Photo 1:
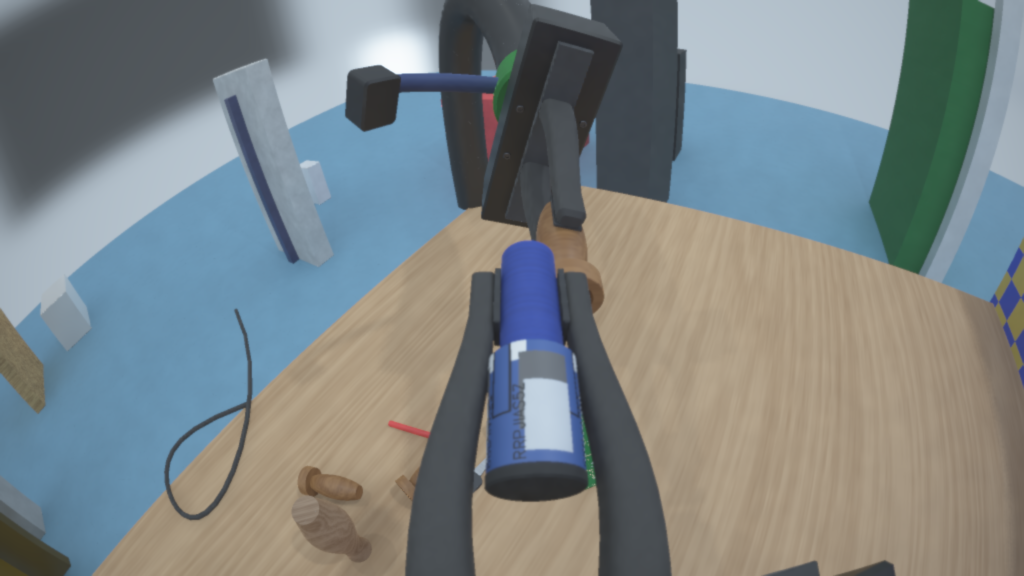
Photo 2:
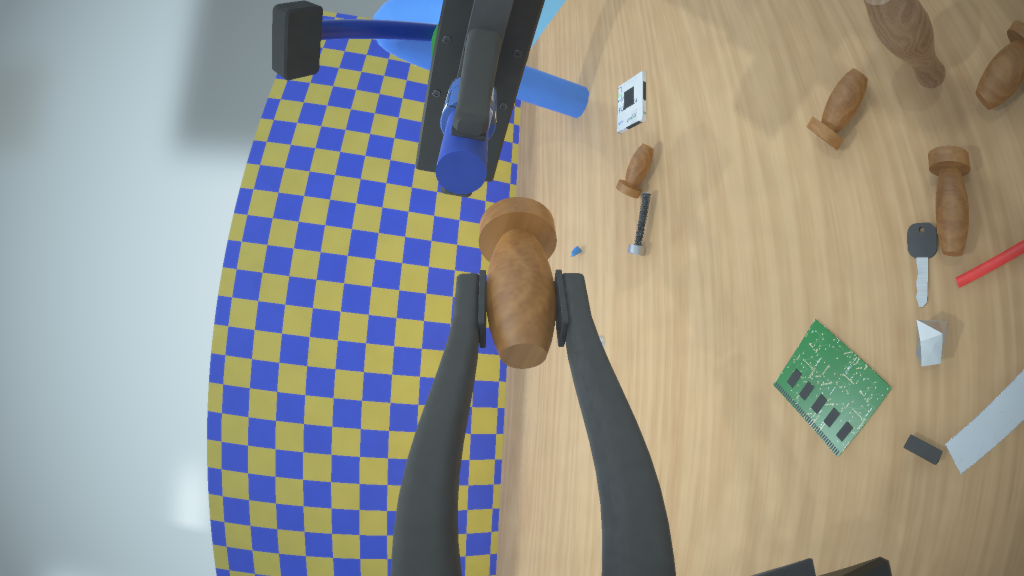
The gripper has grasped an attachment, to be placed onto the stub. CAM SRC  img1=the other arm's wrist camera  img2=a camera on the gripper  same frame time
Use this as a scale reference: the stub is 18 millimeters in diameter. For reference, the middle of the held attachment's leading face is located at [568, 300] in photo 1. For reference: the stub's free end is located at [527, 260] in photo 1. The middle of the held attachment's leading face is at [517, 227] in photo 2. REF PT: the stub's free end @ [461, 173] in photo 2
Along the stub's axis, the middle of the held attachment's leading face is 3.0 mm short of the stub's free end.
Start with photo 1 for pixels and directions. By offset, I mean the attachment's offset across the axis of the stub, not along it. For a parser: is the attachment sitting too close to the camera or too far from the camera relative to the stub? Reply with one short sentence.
It is too far from the camera.
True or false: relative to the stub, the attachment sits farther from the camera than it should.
True
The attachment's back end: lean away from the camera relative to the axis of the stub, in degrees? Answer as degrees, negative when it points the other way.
0
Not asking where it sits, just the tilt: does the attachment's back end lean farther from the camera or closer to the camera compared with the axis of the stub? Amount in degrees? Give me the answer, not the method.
0°
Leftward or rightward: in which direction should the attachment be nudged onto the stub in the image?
Leftward
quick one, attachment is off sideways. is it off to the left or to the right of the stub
to the right
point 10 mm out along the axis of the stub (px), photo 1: [526, 240]
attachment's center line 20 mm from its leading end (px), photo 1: [564, 264]
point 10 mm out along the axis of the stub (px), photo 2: [458, 189]
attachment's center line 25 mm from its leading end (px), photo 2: [519, 274]
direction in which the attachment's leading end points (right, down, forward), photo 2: [-0.02, -0.74, 0.68]
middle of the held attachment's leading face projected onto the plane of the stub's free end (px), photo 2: [516, 222]
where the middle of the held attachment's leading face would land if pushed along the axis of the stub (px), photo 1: [569, 306]
